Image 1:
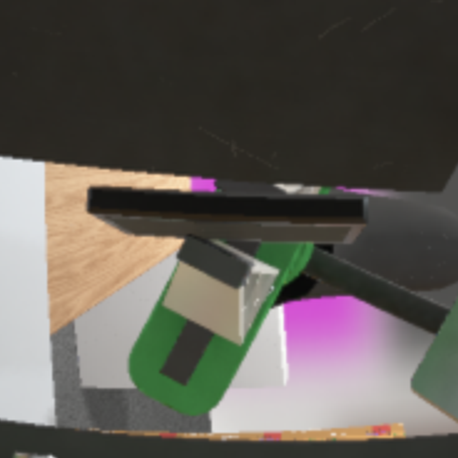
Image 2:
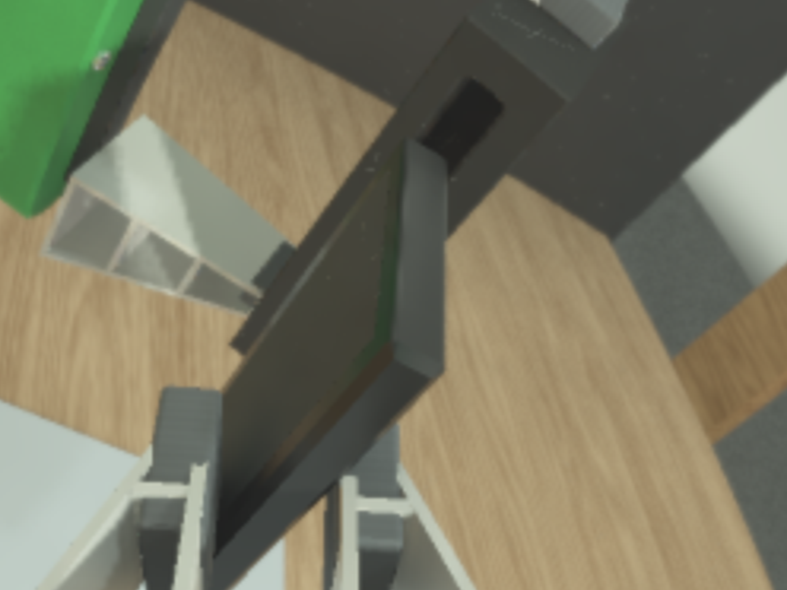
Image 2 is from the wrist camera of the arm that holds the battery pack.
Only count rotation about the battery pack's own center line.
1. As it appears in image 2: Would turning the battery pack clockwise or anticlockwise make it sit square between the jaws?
Anticlockwise

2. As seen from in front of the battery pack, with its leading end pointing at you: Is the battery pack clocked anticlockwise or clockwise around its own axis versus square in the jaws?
Anticlockwise

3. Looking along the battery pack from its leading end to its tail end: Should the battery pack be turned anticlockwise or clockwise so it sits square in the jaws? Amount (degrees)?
Clockwise, 24.8°
